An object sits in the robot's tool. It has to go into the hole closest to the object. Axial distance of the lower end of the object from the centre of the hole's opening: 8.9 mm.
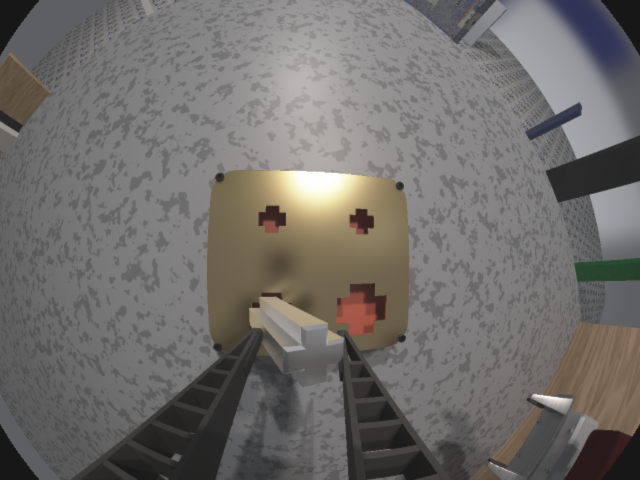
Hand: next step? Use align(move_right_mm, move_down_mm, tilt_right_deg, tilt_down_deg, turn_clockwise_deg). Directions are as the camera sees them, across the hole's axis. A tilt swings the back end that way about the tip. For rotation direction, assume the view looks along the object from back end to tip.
align(2.3, 0.6, -17, 0, 0)
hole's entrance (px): [272, 312]
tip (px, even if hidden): [267, 314]
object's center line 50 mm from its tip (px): [296, 340]
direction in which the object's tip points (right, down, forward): [-0.44, 0.09, 0.89]
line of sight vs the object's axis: 18°
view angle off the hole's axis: 13°
